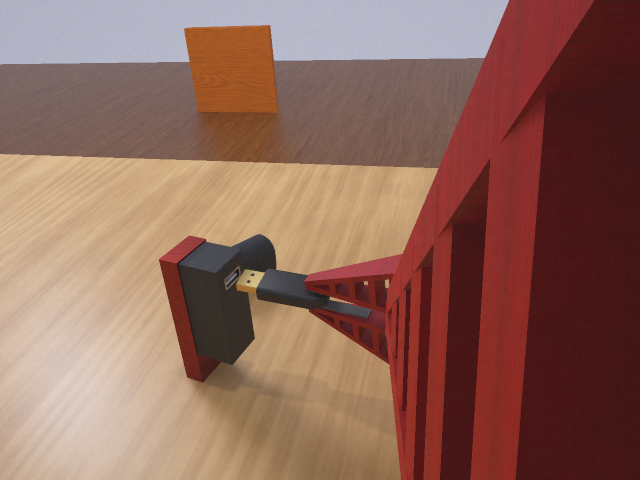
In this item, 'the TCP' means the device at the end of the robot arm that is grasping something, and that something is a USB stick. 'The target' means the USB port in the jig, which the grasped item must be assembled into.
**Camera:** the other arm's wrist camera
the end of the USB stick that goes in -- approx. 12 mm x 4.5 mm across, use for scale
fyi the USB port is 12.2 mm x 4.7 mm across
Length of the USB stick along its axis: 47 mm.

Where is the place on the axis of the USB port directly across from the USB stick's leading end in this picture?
[240, 279]
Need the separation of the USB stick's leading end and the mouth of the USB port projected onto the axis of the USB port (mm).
5.0 mm
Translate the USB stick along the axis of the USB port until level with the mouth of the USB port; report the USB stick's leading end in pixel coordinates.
[232, 277]
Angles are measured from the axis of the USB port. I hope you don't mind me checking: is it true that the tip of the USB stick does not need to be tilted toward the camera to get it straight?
Yes
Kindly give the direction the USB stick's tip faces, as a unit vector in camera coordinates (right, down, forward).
[-0.95, -0.15, 0.27]
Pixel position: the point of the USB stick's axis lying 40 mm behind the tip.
[315, 293]
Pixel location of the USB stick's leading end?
[240, 279]
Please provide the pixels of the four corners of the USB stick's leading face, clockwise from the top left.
[244, 268], [245, 275], [236, 290], [235, 284]
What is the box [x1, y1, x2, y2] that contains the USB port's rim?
[225, 267, 239, 288]
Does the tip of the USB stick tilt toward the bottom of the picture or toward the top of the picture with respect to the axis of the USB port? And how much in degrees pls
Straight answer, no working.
down, 2.7 degrees
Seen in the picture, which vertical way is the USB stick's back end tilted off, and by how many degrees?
Up, 2.7°
